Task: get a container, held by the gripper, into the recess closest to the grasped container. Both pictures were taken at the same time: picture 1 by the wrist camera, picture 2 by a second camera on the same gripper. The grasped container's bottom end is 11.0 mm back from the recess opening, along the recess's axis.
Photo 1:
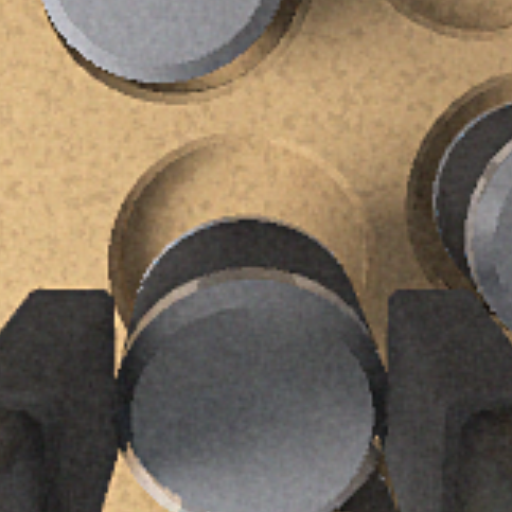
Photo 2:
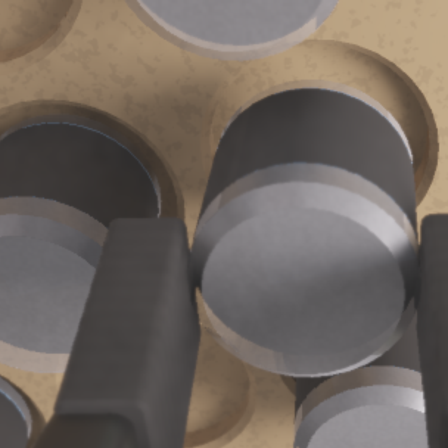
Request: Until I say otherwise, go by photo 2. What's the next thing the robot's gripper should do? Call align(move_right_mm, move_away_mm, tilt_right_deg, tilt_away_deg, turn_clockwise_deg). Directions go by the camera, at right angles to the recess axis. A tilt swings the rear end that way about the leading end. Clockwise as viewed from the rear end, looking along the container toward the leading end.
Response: align(0.7, 4.1, 2, 2, 0)
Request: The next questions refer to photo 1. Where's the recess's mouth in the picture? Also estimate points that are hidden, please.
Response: [242, 266]
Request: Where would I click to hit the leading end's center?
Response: [245, 319]
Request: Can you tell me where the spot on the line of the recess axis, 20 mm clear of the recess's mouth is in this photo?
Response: [241, 305]
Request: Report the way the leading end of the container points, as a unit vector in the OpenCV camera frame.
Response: [-0.02, -0.21, 0.98]
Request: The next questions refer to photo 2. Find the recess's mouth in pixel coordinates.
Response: [320, 153]
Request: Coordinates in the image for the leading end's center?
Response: [314, 166]
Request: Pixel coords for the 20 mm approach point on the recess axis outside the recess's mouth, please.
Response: [318, 226]
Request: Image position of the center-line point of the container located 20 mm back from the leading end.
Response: [308, 241]
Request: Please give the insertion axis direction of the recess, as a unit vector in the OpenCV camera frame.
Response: [-0.02, -0.64, 0.77]
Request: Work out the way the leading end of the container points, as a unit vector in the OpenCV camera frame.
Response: [0.01, -0.61, 0.79]
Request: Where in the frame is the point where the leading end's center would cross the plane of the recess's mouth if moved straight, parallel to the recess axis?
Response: [315, 128]
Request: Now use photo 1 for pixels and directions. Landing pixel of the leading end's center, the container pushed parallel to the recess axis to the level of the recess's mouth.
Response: [246, 296]
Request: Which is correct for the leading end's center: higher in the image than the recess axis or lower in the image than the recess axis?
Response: Lower
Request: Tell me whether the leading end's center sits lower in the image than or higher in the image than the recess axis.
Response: Lower
